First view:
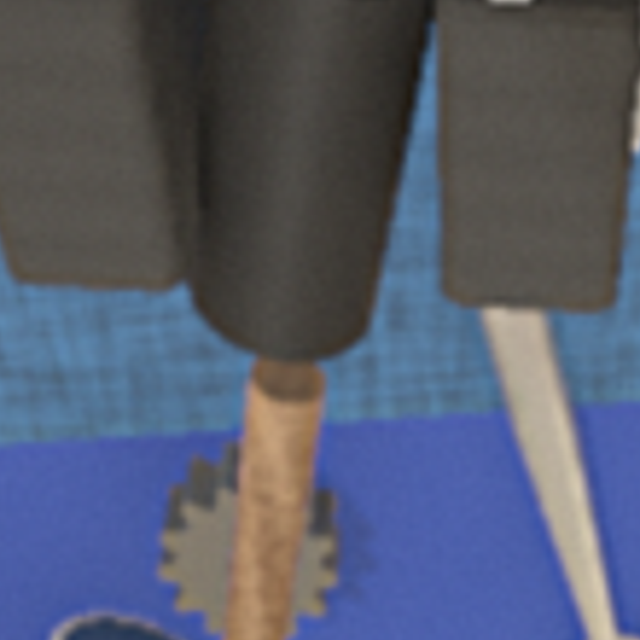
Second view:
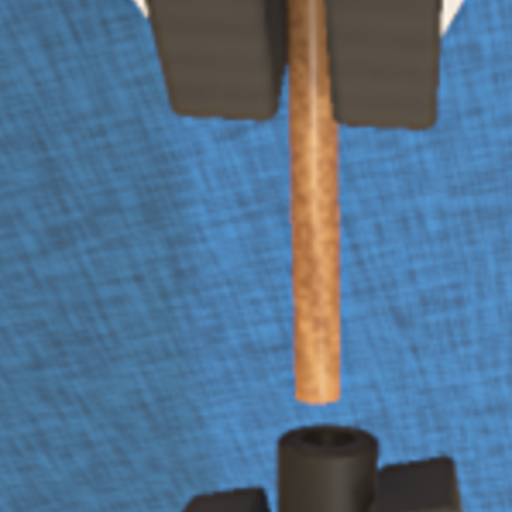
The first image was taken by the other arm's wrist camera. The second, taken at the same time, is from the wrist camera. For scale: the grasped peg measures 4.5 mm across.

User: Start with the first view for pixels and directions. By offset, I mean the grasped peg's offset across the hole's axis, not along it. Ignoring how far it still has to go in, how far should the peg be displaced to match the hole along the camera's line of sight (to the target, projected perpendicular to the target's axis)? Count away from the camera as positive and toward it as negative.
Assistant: +1.0 mm

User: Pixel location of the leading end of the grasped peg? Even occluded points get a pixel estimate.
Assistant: (288, 377)

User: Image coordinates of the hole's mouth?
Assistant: (281, 300)

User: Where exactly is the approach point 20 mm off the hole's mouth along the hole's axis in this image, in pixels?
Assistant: (249, 535)

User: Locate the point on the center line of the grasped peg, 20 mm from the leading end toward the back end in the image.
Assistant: (259, 601)

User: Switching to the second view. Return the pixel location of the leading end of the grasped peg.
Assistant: (317, 396)

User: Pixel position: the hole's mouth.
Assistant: (328, 438)

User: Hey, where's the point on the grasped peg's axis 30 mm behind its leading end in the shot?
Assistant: (313, 73)

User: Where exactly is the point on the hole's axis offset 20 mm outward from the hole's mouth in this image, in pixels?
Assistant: (330, 239)

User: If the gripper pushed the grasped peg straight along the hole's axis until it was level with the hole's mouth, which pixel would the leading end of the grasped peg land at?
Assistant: (317, 440)

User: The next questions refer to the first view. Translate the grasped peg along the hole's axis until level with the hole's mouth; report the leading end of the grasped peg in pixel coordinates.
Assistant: (297, 316)
